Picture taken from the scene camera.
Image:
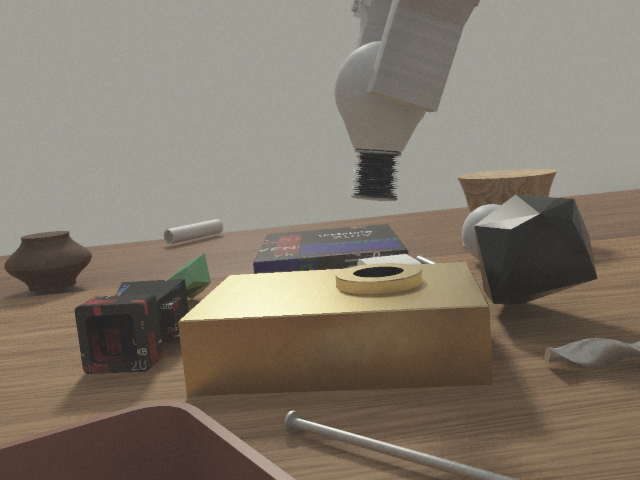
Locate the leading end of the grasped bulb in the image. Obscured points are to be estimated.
(374, 199)

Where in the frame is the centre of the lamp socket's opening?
(378, 271)

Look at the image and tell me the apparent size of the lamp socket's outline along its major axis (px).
51 px

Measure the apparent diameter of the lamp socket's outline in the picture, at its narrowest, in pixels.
11 px

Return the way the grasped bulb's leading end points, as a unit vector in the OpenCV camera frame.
[-0.07, 0.99, 0.13]

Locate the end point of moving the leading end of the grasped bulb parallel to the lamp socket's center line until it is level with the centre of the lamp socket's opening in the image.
(379, 273)

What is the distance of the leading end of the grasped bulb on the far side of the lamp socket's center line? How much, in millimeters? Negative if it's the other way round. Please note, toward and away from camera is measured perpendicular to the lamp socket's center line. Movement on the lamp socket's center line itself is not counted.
-3

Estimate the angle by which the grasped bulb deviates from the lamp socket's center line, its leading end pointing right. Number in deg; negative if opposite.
-8

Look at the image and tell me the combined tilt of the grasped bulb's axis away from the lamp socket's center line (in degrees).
9°
